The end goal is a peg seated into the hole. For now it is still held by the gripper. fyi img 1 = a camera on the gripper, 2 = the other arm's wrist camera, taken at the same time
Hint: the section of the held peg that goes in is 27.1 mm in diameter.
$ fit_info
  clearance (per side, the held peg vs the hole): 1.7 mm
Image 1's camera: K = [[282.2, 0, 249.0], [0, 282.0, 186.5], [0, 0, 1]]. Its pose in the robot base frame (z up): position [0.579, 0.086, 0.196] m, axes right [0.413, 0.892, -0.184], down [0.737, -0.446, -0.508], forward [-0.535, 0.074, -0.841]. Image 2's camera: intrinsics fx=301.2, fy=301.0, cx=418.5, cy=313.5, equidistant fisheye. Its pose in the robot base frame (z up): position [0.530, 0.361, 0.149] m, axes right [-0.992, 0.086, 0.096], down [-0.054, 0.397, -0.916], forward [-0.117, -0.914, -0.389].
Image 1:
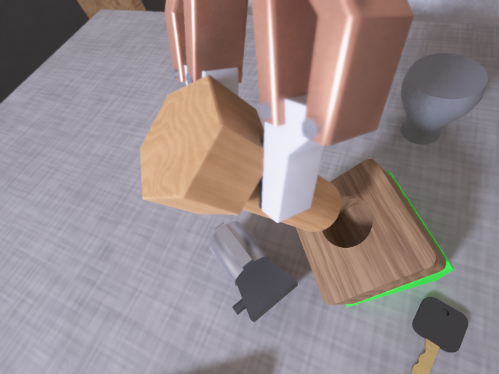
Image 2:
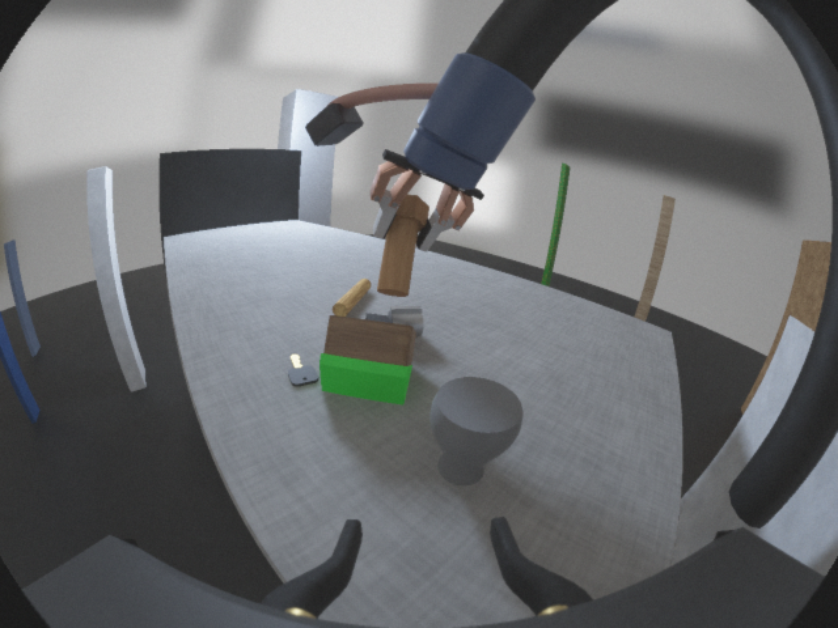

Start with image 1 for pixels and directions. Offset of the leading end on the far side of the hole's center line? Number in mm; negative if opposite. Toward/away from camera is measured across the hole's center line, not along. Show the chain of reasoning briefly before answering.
Image 1: leading end at (315, 205), hole at (345, 220)
Image 2: leading end at (392, 293), hole at (382, 325)
Let g be the gap along the axis, d the offset away from image 1's camera, and s the offset downward in image 1
s ≈ -0.8 mm
In image 1 it looks 15.9 mm out along the axis: 0.43 g + 0.9 d = 15.9
In image 2 it looks 28.4 mm out along the axis: 1.0 g - 0.04 d - 0.08 s = 28.4
Solving: g = 28.5 mm, d = 4.1 mm
Final answer: 4.1
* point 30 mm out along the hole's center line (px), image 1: (319, 209)
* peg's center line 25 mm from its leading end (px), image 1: (288, 192)
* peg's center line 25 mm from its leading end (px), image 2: (397, 264)
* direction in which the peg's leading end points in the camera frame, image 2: [-0.13, 0.98, -0.15]
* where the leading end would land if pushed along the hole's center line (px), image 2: (387, 326)
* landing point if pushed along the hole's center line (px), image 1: (339, 216)
